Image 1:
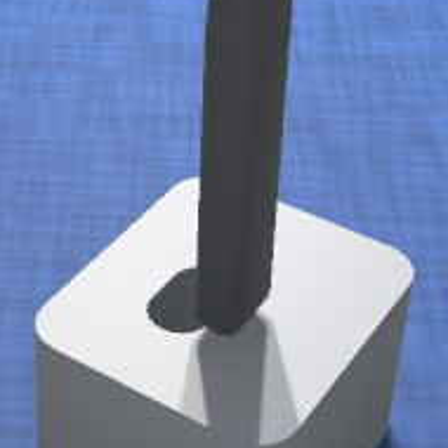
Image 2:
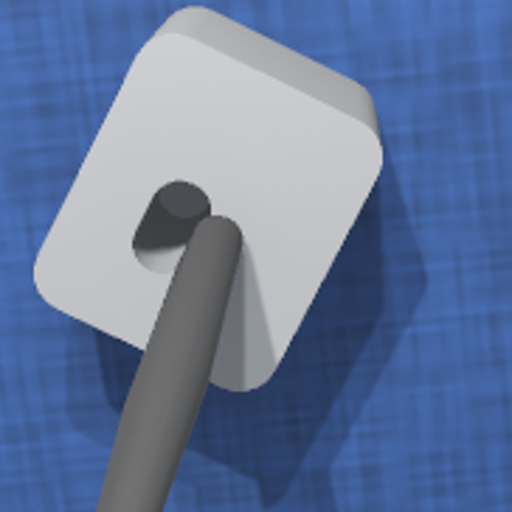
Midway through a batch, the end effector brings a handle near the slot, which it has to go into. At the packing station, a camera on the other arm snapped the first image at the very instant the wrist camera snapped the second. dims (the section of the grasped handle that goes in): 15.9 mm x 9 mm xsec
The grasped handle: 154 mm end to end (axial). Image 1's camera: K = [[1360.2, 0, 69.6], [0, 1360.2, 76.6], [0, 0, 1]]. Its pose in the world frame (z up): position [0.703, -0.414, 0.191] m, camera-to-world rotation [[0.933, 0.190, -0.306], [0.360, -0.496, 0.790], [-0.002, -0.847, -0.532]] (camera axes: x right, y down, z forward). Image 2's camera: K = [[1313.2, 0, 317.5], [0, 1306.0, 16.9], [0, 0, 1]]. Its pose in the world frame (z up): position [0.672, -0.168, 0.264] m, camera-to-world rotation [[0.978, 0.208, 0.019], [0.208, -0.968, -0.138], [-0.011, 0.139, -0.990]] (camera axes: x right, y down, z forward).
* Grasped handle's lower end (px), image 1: [231, 317]
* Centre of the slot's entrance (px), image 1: [190, 299]
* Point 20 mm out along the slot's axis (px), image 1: [196, 205]
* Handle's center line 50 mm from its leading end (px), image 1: [246, 65]
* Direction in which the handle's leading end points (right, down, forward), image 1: [0.02, 0.83, 0.56]
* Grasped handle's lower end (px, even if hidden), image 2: [211, 248]
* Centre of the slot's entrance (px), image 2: [171, 227]
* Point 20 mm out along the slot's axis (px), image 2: [157, 263]
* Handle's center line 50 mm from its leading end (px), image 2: [173, 369]
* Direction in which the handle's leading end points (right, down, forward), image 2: [0.03, -0.17, 0.98]
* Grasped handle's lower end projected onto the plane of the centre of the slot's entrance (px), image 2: [211, 248]
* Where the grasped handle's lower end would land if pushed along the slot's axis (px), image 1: [231, 318]
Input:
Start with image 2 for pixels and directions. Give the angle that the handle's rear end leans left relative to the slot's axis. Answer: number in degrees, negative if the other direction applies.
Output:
0
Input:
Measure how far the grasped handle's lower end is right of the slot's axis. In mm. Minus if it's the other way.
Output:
8.0
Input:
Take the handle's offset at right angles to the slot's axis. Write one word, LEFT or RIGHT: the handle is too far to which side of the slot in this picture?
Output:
RIGHT
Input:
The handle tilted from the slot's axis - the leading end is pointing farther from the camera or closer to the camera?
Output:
Closer
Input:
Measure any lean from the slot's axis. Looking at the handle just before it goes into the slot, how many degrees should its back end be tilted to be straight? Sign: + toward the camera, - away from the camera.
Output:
+2°
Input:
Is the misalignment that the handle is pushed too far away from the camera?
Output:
Yes
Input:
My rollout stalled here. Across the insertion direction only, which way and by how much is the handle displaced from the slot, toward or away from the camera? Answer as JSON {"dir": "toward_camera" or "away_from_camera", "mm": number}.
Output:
{"dir": "away_from_camera", "mm": 1.2}
